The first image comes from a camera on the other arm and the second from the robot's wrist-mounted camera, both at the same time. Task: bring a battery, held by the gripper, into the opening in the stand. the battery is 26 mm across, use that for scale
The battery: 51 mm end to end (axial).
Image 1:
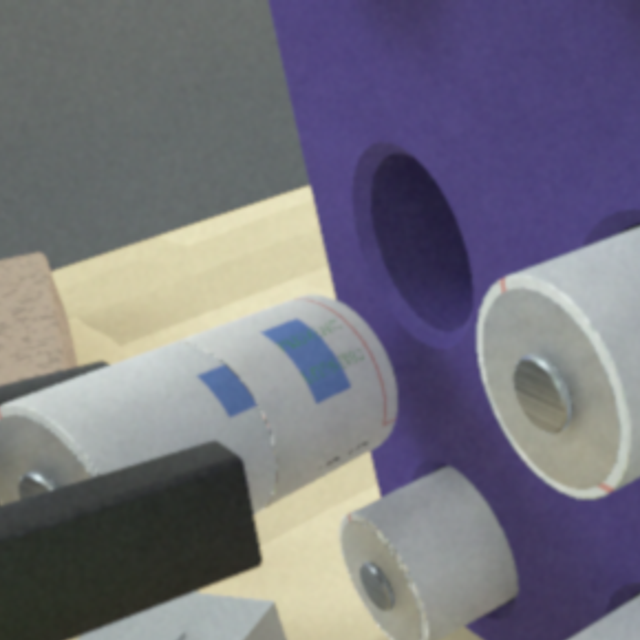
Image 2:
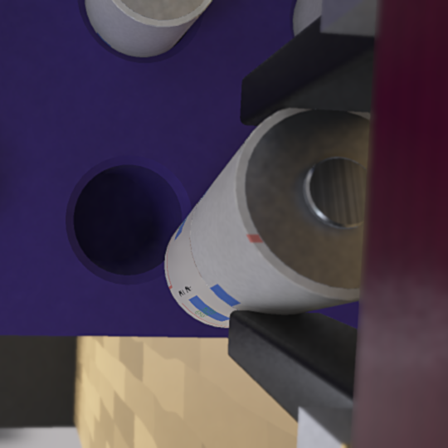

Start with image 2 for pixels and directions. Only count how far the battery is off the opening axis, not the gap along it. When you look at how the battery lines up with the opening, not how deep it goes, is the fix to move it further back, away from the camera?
No
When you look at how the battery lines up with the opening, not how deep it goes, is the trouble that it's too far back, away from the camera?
Yes
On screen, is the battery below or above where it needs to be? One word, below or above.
below
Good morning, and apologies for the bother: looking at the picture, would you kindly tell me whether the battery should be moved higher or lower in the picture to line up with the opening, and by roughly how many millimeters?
Higher, by 5.5 mm
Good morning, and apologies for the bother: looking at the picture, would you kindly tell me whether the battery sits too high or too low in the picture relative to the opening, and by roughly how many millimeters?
Too low, by 5.5 mm
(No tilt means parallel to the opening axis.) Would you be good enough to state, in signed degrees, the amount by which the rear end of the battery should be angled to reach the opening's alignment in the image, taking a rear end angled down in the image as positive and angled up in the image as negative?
+16°
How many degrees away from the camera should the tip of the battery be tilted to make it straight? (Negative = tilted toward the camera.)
-9°
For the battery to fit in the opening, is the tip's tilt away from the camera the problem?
Yes
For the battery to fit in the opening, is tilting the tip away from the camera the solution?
No
